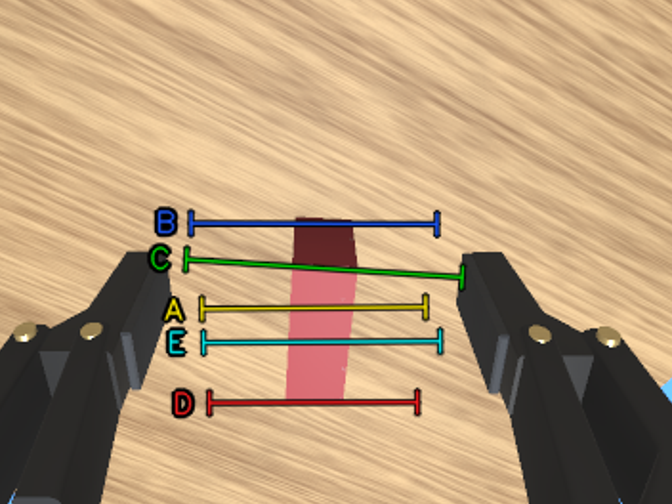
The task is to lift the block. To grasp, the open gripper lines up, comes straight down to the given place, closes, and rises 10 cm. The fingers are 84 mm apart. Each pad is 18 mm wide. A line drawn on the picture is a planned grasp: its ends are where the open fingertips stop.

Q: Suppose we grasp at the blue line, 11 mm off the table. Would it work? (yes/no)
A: yes
